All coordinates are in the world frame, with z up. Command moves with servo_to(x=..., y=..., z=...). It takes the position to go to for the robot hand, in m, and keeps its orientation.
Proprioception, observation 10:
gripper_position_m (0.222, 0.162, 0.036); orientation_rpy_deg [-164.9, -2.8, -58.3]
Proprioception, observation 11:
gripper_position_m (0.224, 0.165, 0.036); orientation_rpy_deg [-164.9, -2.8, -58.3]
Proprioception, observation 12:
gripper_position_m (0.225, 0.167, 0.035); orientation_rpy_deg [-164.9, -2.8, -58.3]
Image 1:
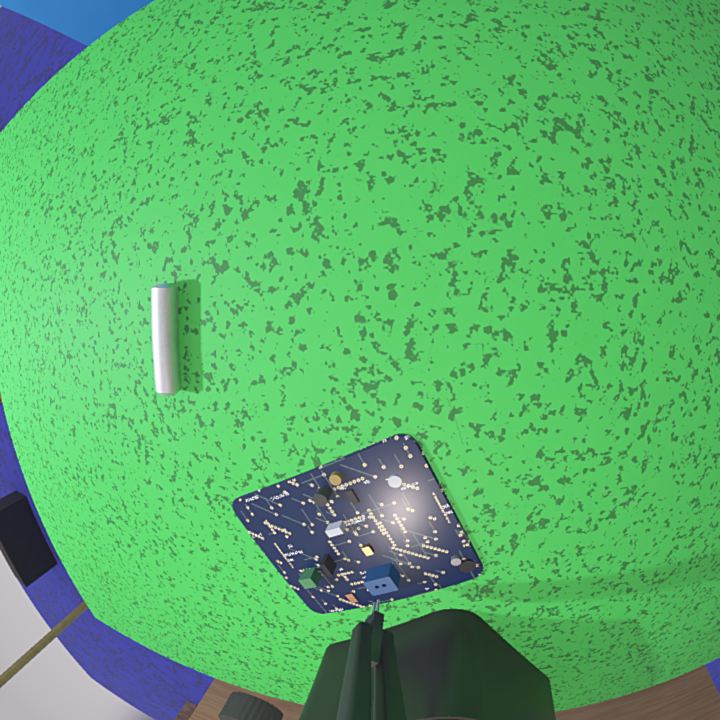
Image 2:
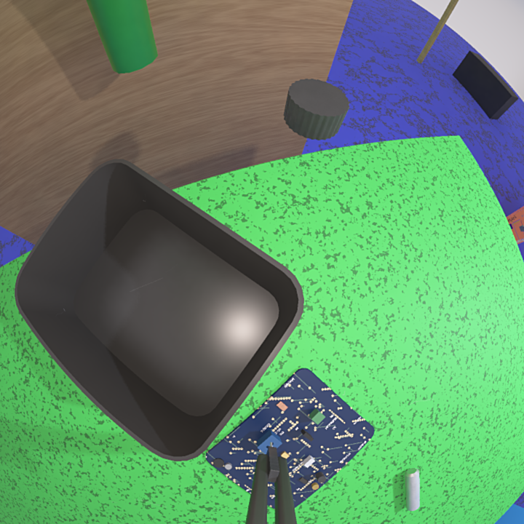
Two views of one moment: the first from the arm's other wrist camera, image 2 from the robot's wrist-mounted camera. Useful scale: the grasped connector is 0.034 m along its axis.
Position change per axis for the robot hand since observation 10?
(0.003, 0.005, -0.001)
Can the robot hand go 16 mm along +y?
servo_to(x=0.225, y=0.183, z=0.035)
